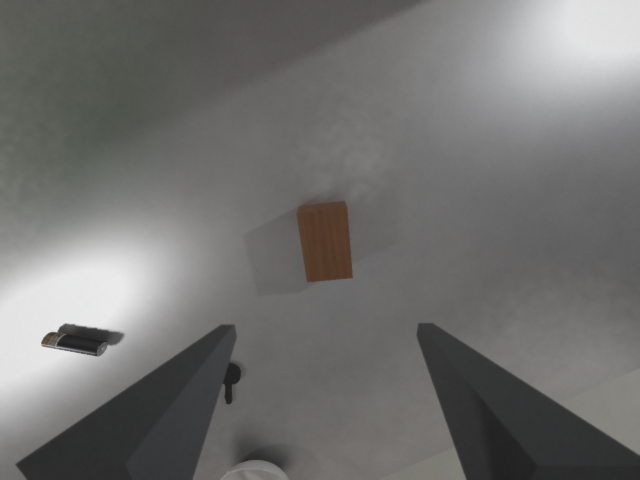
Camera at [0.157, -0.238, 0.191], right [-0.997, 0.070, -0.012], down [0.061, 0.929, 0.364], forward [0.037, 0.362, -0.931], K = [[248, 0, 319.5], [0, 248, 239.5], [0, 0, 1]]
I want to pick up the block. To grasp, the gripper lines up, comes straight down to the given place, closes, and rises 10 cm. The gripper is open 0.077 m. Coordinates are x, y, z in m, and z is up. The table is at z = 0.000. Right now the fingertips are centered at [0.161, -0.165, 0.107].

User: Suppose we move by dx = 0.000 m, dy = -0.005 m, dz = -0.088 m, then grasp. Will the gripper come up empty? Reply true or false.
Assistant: false

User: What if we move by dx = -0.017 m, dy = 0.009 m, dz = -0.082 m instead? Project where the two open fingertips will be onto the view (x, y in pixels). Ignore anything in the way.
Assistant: [296, 261] and [400, 260]

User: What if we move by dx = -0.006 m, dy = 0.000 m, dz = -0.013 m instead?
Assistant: [258, 310] and [421, 308]

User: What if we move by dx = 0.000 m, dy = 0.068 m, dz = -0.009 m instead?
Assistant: [264, 414] and [402, 414]

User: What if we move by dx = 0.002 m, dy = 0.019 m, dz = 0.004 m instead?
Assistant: [235, 371] and [412, 371]

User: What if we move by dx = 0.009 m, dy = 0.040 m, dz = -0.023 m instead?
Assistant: [246, 357] and [381, 356]

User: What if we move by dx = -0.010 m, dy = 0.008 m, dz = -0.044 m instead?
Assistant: [278, 288] and [407, 287]

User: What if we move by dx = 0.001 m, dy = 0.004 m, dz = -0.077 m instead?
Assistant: [271, 259] and [377, 258]
